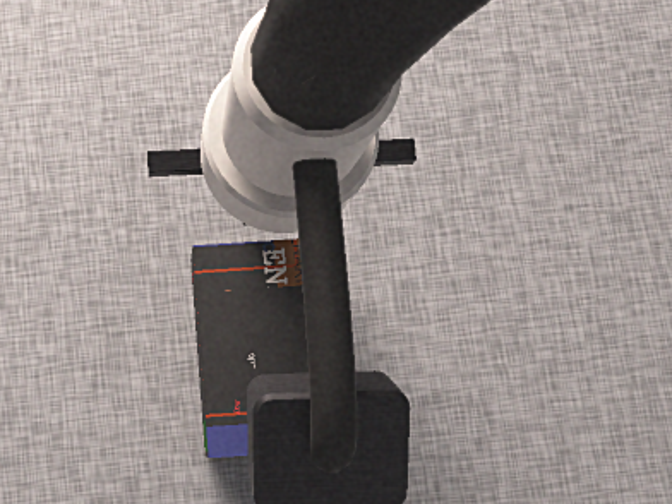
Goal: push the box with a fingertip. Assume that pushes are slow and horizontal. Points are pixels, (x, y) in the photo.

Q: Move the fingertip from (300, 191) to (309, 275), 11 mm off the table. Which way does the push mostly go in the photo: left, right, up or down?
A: down

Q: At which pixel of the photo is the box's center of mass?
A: (267, 348)

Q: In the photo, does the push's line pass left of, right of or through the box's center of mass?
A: Right of it

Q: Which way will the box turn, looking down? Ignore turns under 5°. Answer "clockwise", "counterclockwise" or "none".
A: clockwise
